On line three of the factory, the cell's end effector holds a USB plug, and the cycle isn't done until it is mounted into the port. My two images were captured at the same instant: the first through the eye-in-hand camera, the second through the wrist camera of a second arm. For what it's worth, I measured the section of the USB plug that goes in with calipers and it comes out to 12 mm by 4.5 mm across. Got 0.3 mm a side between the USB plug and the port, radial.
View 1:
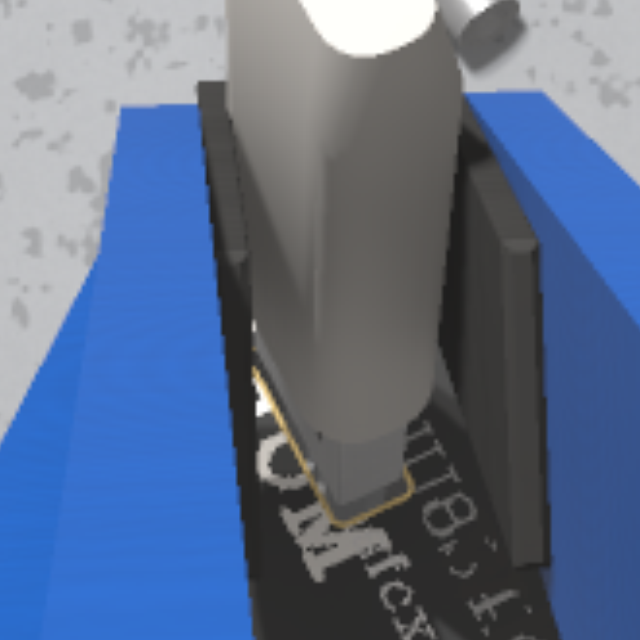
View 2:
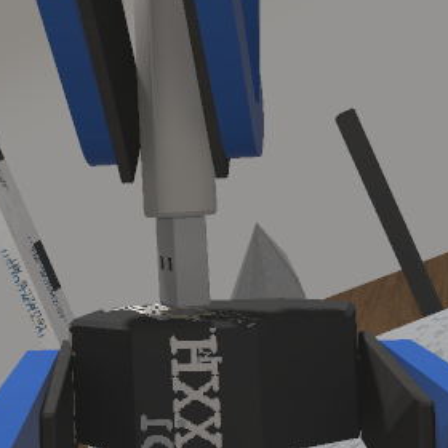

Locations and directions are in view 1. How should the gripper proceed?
It's lined up and straight, so guide it straight in.
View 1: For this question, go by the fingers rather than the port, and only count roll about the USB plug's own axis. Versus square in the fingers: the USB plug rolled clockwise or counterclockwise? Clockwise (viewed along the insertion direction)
counterclockwise
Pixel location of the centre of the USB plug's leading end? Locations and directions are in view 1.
(326, 409)
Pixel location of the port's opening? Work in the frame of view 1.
(328, 420)
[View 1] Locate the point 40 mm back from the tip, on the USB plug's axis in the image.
(339, 93)
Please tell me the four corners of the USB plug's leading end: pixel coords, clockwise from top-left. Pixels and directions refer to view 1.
(252, 343), (315, 315), (404, 478), (338, 508)
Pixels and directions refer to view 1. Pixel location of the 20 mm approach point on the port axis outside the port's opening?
(335, 277)
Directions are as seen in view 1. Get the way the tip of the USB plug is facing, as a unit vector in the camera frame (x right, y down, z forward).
[0.03, 0.64, 0.77]
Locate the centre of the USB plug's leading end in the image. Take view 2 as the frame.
(184, 304)
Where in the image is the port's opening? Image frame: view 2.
(185, 312)
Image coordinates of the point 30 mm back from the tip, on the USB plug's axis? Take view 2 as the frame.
(172, 85)
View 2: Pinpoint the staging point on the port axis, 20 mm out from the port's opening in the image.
(177, 165)
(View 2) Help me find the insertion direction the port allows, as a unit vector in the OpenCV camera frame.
[0.05, 0.99, -0.11]
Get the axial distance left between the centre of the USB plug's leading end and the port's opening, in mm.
1.0 mm
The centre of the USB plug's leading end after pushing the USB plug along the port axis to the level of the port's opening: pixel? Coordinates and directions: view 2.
(184, 312)
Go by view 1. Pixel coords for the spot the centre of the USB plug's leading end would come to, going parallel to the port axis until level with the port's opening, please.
(326, 416)
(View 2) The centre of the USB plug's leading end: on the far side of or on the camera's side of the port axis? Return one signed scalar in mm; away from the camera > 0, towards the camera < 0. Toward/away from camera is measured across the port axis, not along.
0.3
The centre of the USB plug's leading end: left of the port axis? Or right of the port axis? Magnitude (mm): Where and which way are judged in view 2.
left, 0.1 mm
